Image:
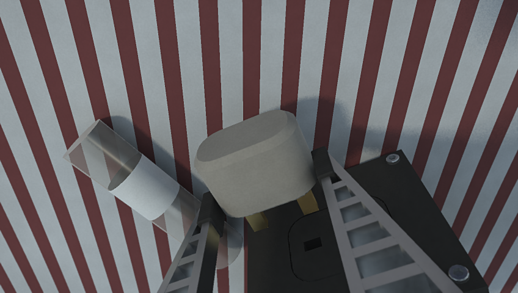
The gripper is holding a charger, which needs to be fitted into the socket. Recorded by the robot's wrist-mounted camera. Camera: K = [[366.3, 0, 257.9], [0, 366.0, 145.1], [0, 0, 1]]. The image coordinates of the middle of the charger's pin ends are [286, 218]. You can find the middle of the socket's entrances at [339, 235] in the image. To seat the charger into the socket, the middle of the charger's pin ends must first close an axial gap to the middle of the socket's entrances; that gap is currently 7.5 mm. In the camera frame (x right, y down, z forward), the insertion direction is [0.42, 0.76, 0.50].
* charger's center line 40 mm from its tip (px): [245, 143]
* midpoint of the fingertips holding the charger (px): [266, 179]
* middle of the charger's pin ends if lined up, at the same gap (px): [332, 222]
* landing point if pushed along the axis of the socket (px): [293, 230]

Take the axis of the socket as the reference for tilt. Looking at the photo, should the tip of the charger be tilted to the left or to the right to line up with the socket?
To the right.

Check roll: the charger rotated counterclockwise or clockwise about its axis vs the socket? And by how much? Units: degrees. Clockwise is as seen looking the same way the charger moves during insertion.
counterclockwise, 0.8°

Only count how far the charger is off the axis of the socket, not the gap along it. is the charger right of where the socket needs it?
no

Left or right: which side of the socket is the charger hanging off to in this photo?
left

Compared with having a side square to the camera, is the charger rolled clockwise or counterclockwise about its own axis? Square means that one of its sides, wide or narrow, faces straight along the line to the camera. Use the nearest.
clockwise

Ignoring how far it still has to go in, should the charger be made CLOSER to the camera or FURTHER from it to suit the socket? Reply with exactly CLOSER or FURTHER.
CLOSER

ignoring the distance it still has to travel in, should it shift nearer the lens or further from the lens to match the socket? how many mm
nearer the lens, 14 mm
